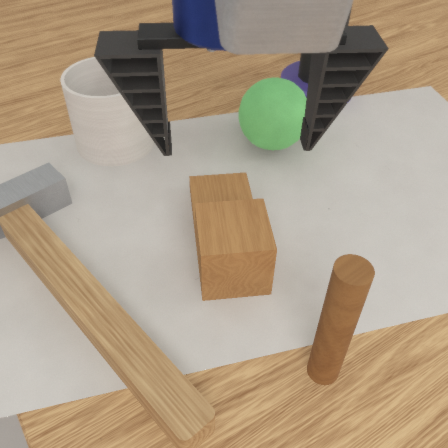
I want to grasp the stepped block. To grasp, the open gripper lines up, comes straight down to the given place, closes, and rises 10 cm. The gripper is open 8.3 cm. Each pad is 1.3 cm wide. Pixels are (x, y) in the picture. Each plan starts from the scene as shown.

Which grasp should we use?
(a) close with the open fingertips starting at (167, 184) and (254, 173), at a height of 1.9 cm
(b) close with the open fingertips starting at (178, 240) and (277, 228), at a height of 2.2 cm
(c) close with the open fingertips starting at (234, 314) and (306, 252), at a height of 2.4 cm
(b)
